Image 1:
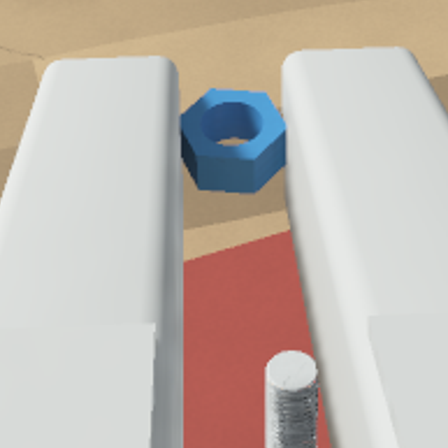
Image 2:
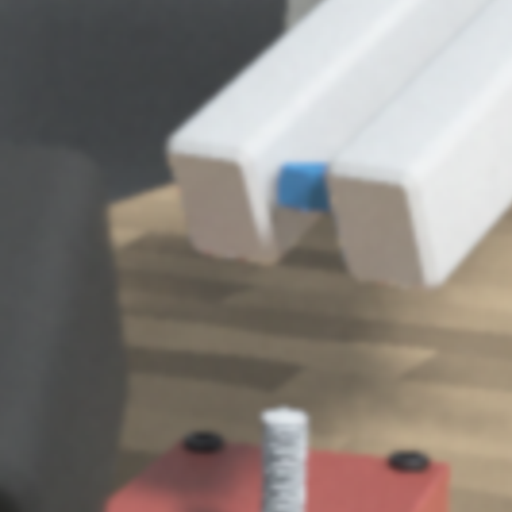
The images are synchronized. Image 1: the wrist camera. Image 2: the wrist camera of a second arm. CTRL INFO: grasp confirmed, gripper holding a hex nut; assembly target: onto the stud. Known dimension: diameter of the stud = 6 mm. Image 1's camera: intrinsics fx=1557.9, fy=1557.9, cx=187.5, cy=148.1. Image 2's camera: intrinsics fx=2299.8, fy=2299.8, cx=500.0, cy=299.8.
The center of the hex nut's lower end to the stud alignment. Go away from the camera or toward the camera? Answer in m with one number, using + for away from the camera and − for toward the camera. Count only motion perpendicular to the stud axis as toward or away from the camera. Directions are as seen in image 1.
-0.0026

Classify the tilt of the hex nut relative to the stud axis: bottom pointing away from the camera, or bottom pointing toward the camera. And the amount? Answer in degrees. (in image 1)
2.3 degrees away

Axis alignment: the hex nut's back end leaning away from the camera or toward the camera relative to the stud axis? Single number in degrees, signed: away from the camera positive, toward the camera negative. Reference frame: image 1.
-2.3
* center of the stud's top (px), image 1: (292, 369)
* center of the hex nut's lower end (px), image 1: (233, 160)
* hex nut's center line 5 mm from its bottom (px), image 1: (231, 123)
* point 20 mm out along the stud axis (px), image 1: (294, 243)
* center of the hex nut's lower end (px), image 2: (318, 206)
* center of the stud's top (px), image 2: (284, 416)
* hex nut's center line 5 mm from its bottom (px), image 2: (320, 167)
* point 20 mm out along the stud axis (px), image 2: (289, 268)
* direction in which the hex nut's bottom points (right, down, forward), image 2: [-0.08, 0.98, 0.18]
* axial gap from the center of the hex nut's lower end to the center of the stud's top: 0.0293 m
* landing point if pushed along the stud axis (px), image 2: (310, 428)
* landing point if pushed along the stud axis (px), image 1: (237, 351)
